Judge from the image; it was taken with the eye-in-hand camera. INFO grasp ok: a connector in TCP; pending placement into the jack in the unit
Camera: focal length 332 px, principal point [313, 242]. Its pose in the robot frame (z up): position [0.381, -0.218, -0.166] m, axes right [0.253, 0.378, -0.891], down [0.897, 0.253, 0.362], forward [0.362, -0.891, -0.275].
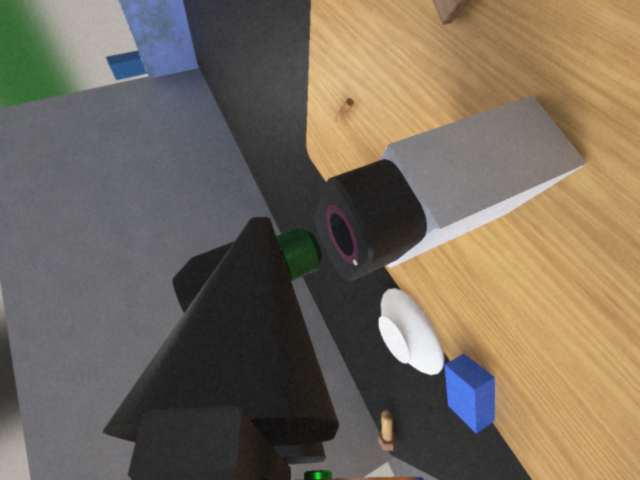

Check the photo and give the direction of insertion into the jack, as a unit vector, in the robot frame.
[0.00, 0.00, -1.00]
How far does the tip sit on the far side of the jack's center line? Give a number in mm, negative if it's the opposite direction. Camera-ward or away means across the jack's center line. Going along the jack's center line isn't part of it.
-0.1
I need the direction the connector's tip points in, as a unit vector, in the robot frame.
[0.00, 0.00, -1.00]
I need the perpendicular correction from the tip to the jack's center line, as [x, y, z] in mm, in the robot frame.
[-0.1, -0.1, 0.0]
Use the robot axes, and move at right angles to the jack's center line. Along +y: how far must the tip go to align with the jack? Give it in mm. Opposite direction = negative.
-0.1
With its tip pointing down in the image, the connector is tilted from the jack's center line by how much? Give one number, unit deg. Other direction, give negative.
0
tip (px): [314, 245]
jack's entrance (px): [341, 234]
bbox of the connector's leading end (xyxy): [307, 230, 322, 260]
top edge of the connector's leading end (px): [308, 230]
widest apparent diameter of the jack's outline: 46 px
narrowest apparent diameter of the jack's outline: 16 px
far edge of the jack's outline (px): [334, 237]
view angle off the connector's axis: 74°
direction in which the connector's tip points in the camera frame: [0.89, -0.36, 0.28]
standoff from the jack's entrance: 10.3 mm
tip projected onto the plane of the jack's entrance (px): [341, 234]
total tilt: 0°
